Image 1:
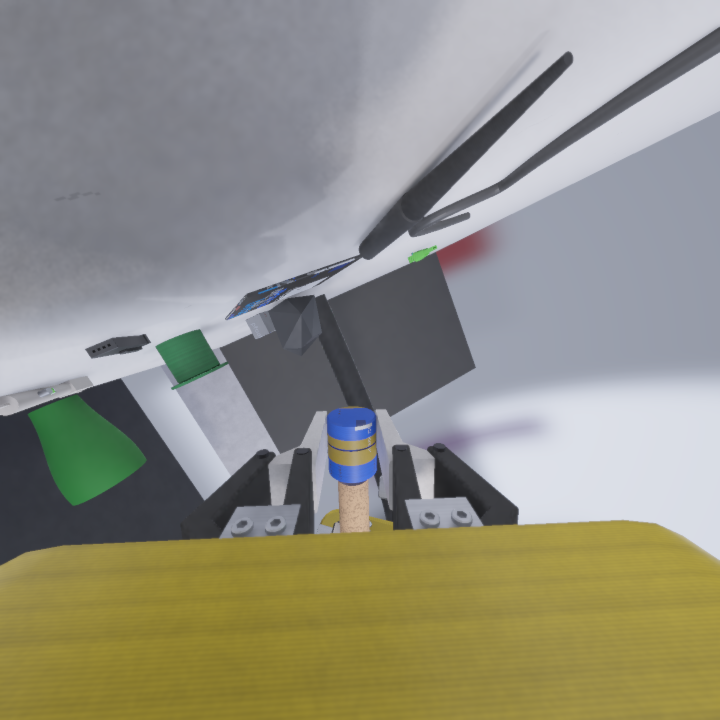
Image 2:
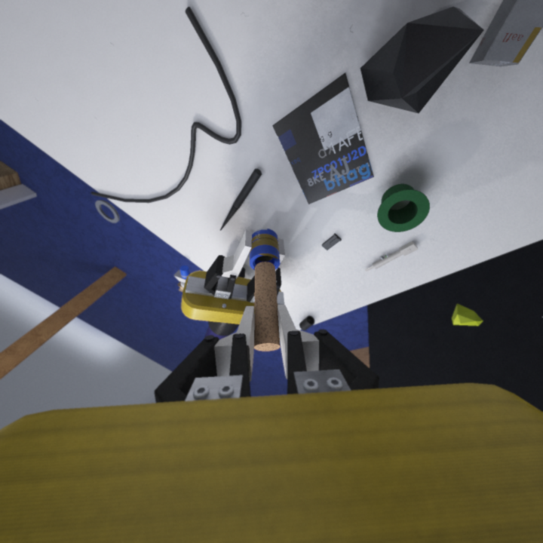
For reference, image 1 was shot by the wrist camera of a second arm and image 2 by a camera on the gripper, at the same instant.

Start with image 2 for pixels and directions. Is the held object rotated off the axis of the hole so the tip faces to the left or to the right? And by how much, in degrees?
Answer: 0°
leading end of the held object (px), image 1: (352, 476)
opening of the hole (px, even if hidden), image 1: (352, 467)
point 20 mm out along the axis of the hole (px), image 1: (353, 498)
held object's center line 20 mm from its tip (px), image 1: (353, 506)
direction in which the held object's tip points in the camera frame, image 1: [-0.02, -0.98, -0.19]
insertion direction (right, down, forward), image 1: [-0.02, -0.98, -0.19]
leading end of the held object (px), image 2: (265, 268)
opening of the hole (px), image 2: (264, 263)
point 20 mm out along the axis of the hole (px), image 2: (265, 281)
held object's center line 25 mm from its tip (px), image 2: (265, 292)
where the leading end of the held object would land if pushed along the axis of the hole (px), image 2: (264, 263)
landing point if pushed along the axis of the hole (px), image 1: (352, 467)

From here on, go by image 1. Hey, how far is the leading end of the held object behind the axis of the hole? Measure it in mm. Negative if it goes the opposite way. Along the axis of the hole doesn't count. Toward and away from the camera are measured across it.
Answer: 0.0
